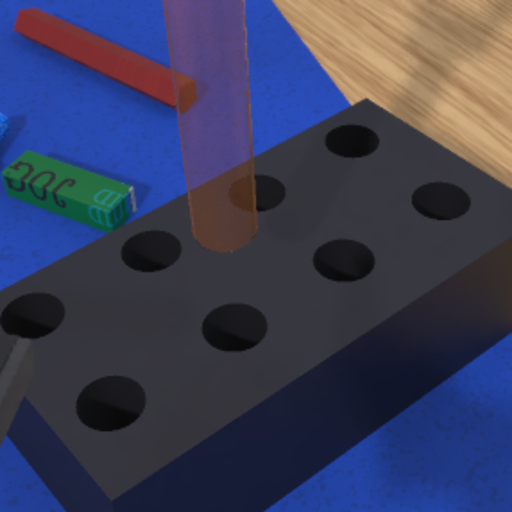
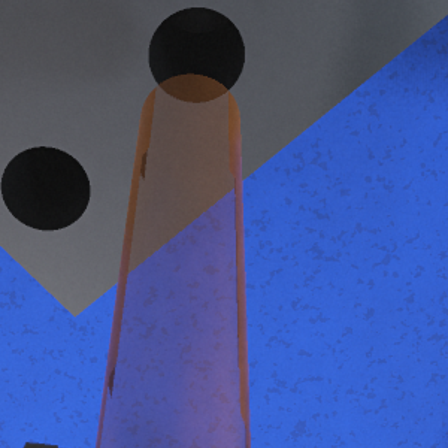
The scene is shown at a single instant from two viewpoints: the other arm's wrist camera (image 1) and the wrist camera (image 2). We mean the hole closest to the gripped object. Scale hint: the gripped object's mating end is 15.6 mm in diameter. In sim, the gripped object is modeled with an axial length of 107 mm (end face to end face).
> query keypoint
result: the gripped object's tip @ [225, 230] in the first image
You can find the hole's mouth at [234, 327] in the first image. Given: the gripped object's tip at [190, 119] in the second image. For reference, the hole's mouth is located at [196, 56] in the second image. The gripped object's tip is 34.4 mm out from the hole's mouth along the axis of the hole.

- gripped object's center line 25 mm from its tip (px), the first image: [217, 153]
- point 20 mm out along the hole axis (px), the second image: [194, 90]
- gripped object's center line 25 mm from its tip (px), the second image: [186, 192]
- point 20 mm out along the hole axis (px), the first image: [230, 273]
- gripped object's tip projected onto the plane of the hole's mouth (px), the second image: [193, 55]
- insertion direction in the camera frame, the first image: [0.04, 0.70, 0.71]
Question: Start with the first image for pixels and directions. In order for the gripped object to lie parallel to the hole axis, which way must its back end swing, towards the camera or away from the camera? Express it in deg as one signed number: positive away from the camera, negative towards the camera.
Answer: 4
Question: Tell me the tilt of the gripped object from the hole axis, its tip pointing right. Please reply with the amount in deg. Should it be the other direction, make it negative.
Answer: 1
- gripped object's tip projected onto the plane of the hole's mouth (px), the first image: [232, 326]
